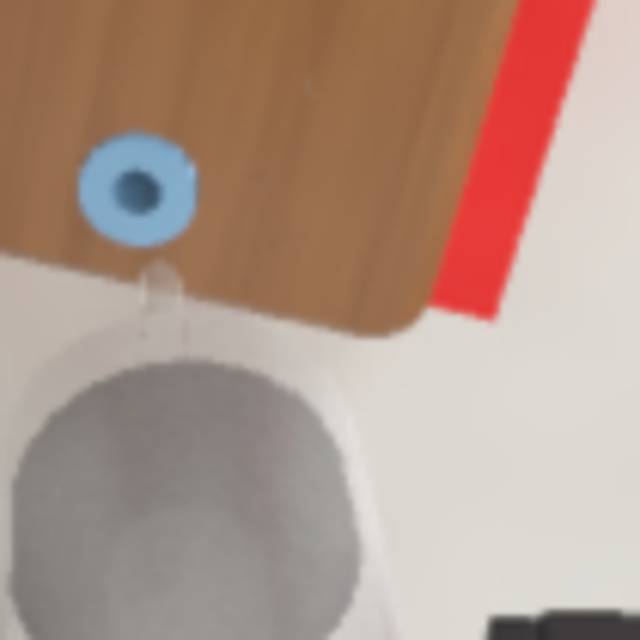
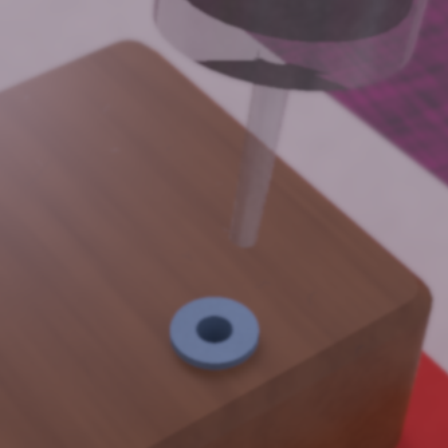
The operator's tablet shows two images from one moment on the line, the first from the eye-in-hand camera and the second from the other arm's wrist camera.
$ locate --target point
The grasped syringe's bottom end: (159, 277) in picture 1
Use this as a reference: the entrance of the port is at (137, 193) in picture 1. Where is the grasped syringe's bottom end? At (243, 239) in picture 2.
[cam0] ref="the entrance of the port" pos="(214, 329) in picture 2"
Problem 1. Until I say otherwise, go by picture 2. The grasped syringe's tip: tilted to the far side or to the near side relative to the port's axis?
Near side
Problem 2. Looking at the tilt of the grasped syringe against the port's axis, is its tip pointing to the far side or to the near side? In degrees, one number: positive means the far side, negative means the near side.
-8
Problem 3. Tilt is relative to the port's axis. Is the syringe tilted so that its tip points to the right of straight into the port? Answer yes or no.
no
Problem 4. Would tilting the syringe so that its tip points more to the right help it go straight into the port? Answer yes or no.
yes
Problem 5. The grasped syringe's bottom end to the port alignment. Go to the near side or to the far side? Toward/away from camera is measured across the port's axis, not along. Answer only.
Near side
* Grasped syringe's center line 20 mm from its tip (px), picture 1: (173, 433)
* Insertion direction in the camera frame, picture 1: [0.08, -0.40, 0.91]
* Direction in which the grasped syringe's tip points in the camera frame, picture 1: [-0.10, -0.39, 0.91]
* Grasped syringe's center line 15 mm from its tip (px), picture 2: (266, 110)
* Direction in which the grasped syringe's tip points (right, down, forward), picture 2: [-0.09, 0.70, 0.71]
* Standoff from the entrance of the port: 11.8 mm
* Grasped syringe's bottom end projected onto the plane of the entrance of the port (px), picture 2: (239, 316)
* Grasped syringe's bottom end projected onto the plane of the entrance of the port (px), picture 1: (177, 202)
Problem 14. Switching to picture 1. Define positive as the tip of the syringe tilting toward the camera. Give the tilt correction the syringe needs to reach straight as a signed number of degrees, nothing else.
3
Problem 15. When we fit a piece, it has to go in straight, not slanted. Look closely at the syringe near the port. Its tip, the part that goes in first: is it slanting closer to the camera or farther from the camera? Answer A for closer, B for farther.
B
